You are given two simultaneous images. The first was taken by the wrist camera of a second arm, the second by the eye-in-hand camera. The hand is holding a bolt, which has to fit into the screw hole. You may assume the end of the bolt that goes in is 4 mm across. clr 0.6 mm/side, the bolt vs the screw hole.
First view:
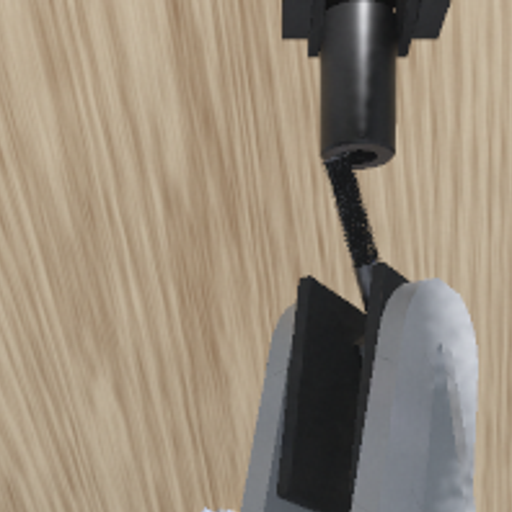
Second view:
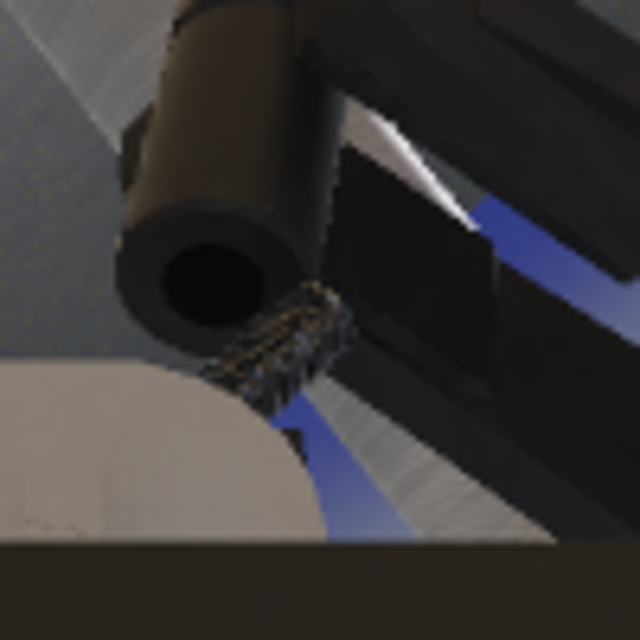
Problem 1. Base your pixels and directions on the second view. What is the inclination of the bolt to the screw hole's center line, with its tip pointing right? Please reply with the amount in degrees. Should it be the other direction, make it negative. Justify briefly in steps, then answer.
Tip at (322, 317)
10 mm back along its center line: (196, 431)
If it were straight, that would be at (300, 456)
The difference has a component of 106.7 px left
At about 21.89 px/mm, that's 106.7 / 21.89 = 4.9 mm
Its back end leans asin(4.9 / 10) = 29° that way, so its tip points right
Final answer: +29
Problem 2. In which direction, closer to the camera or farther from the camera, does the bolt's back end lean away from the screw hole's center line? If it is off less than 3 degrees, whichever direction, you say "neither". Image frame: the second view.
farther
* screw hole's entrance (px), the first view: (357, 157)
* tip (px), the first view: (335, 155)
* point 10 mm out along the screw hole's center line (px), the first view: (357, 236)
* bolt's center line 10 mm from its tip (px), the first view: (358, 235)
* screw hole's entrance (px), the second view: (213, 286)
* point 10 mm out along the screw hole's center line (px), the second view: (186, 421)
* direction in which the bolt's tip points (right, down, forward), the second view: [0.63, -0.58, 0.52]
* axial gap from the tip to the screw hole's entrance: 1.4 mm
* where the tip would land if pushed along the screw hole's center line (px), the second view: (325, 299)
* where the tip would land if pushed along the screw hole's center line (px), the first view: (335, 144)
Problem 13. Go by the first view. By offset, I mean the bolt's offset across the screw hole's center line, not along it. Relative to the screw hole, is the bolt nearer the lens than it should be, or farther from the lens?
Nearer
